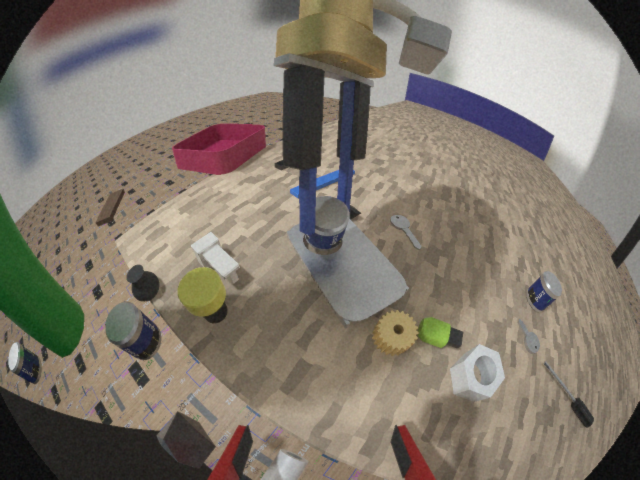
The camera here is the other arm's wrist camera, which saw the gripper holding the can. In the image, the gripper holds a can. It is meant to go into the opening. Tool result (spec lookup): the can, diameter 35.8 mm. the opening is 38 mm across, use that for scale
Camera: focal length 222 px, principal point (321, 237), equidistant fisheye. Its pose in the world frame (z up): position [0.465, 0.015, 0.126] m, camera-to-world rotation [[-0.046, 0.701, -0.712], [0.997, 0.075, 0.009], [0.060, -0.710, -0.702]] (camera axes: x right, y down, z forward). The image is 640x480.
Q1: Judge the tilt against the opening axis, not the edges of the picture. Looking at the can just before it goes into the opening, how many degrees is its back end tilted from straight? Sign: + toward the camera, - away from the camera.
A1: +17°
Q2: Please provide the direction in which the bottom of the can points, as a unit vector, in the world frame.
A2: [-0.30, -0.04, -0.95]
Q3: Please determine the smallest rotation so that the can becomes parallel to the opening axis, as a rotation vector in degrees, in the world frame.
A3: [2, -17, 0]
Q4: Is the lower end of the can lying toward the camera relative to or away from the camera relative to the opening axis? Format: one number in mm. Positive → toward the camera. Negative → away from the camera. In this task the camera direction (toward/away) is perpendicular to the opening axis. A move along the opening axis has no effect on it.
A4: -1.1
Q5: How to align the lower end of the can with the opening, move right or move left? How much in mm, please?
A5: 0.3 mm left
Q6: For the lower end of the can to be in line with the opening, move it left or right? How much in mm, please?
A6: 0.3 mm left
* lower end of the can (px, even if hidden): (323, 234)
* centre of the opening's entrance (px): (322, 239)
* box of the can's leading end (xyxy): [306, 219, 340, 249]
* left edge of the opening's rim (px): (303, 238)
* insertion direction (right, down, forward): [-0.06, 0.71, 0.70]
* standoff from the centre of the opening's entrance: 6.4 mm
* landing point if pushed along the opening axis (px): (323, 239)
